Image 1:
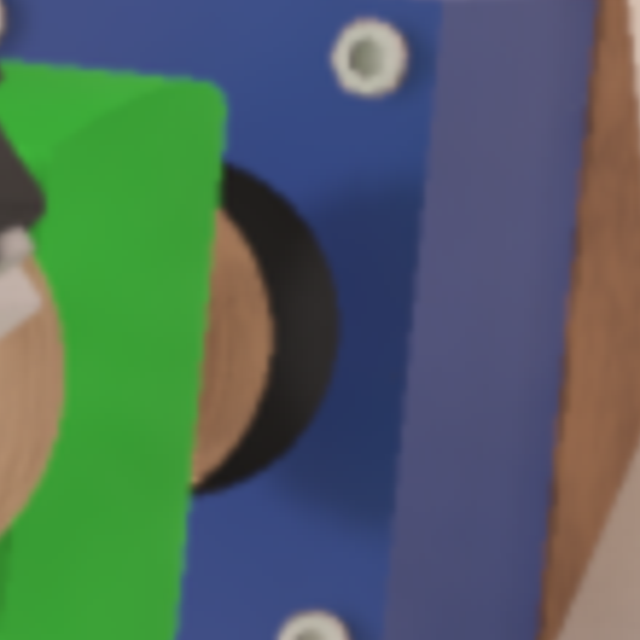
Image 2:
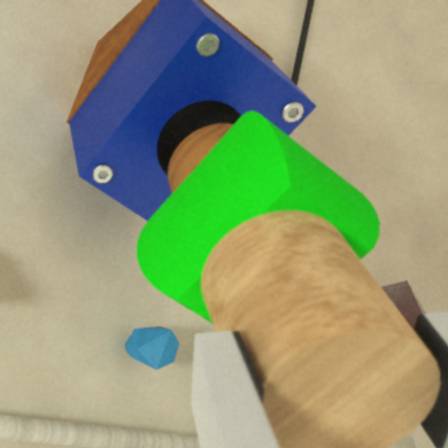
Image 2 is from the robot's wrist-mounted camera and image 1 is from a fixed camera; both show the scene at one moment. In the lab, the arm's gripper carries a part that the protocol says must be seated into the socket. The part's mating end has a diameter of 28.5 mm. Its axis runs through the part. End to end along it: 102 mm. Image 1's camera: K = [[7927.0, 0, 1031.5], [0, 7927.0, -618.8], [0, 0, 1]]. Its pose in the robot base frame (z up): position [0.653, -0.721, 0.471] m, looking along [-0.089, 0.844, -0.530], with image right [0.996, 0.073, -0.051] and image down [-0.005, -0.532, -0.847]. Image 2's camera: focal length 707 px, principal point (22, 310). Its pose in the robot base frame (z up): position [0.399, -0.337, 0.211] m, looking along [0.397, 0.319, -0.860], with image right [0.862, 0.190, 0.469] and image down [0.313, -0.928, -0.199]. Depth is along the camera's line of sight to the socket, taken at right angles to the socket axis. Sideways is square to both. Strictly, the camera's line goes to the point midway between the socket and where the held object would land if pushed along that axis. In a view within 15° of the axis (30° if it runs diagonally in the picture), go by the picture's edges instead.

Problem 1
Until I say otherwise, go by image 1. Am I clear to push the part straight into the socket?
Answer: Yes. It's lined up and straight, so slide it straight in.
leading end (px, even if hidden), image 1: (109, 334)
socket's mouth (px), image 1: (175, 325)
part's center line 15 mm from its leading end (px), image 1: (48, 343)
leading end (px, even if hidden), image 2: (214, 167)
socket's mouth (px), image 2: (202, 145)
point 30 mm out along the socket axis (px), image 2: (225, 186)
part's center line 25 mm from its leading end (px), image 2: (235, 206)
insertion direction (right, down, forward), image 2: [-0.01, -0.59, 0.81]
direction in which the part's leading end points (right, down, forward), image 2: [-0.01, -0.59, 0.81]
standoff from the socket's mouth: 17 mm
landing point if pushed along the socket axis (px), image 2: (202, 145)
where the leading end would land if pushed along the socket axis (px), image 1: (175, 325)
